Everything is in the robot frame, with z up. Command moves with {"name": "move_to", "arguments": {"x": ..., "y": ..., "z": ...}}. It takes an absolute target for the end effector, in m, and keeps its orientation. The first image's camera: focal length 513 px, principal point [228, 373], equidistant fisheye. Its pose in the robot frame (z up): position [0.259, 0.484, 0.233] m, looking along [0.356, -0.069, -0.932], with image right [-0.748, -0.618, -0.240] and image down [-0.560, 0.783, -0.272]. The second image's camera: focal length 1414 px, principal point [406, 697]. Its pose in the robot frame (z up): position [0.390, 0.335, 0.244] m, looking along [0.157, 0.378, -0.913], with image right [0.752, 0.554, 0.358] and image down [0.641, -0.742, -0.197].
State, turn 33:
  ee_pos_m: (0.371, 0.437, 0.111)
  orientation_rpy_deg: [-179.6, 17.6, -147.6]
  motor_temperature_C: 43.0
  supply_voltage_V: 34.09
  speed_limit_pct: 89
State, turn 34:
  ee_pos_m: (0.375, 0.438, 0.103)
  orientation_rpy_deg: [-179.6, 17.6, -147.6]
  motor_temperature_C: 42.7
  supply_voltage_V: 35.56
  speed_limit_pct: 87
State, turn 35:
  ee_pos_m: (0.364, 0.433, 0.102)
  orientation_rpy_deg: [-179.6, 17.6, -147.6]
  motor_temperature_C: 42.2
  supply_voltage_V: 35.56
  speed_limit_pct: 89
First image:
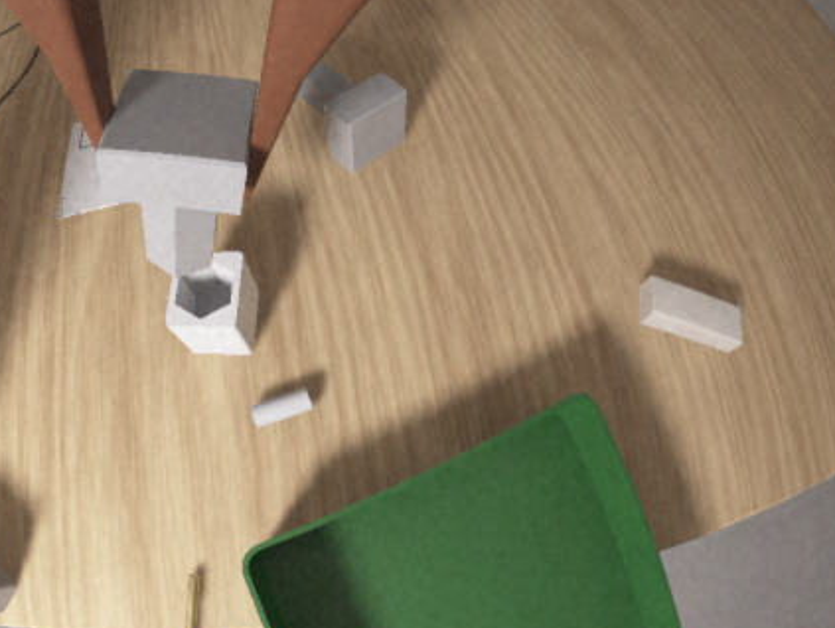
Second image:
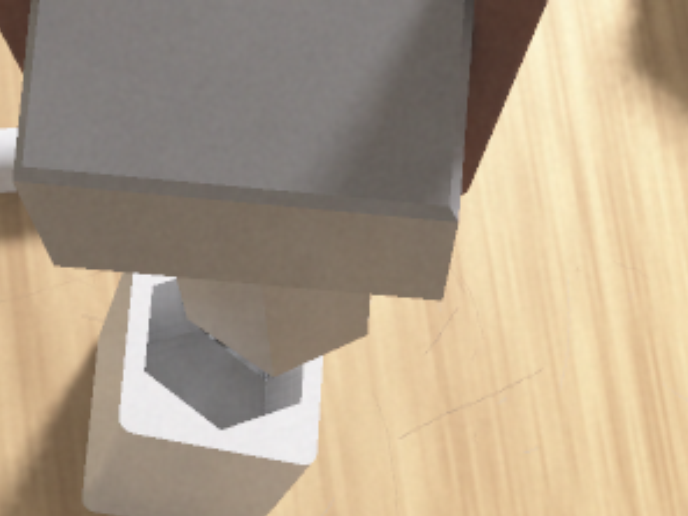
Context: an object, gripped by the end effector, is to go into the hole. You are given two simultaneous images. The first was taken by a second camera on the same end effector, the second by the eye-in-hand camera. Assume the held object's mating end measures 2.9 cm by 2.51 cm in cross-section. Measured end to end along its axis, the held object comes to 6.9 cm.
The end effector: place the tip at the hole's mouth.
{"name": "move_to", "arguments": {"x": 0.362, "y": 0.436, "z": 0.072}}
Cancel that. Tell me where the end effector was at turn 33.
(0.371, 0.437, 0.111)
